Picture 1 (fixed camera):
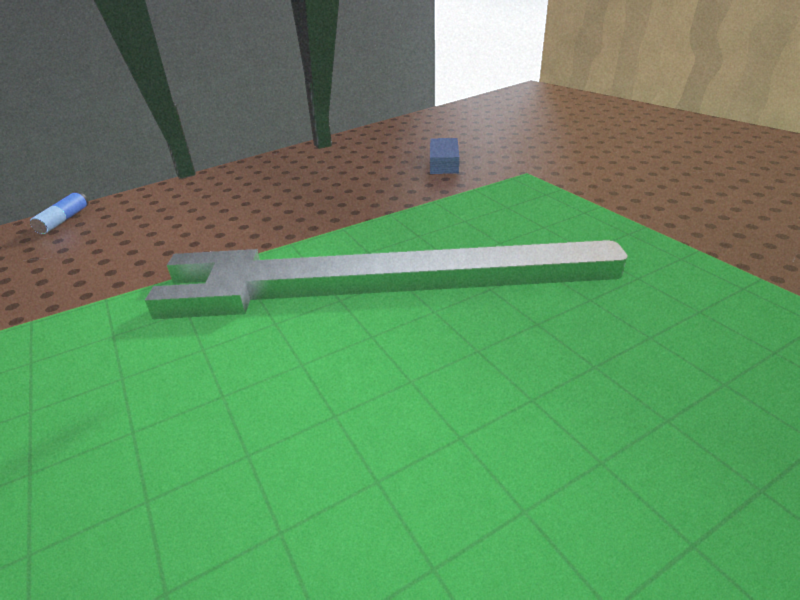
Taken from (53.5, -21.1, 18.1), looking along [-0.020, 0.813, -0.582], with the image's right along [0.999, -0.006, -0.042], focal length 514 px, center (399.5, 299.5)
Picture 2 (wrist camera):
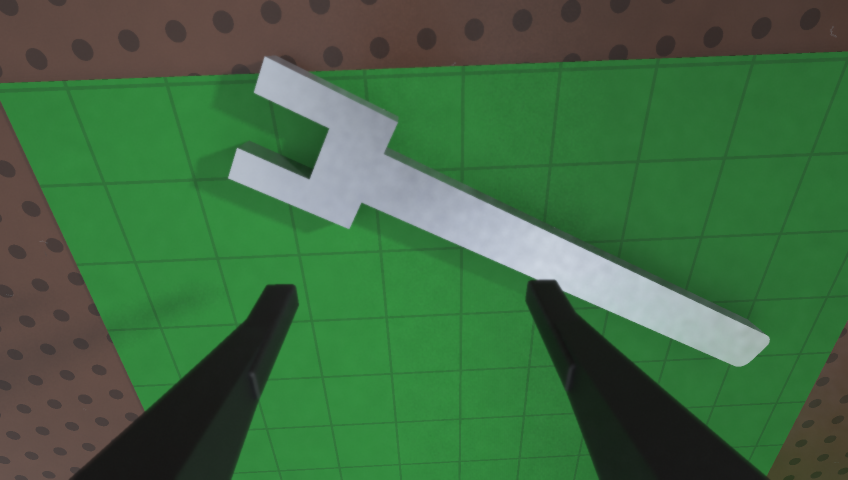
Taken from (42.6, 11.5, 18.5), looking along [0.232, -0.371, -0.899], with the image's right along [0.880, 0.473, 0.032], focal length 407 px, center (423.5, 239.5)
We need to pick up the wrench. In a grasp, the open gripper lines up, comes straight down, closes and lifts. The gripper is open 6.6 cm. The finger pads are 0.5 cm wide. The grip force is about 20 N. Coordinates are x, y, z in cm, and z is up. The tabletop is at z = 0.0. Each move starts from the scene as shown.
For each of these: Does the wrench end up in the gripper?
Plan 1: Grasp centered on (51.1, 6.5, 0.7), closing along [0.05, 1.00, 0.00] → Yes.
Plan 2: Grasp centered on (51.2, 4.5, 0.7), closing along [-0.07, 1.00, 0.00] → Yes.
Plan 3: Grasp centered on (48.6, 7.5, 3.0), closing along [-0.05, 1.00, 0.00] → No.
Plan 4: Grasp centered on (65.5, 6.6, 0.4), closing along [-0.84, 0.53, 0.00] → No.
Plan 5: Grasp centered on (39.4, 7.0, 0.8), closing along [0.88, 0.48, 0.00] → No.
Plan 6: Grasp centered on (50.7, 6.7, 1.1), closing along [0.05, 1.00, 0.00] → Yes.
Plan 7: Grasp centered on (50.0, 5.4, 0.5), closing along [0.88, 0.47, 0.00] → No.
